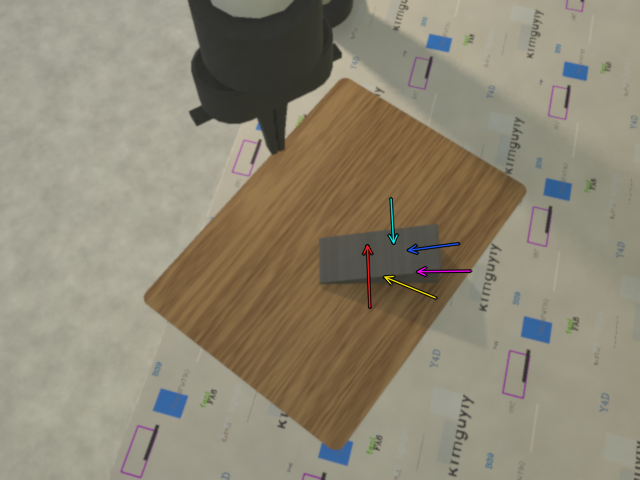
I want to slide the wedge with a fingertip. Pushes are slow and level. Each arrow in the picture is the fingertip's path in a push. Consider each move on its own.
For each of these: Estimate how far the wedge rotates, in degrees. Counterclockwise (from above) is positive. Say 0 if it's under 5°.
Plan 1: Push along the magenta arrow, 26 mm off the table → -16
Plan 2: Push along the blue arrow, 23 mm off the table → 0
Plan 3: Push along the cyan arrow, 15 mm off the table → 0
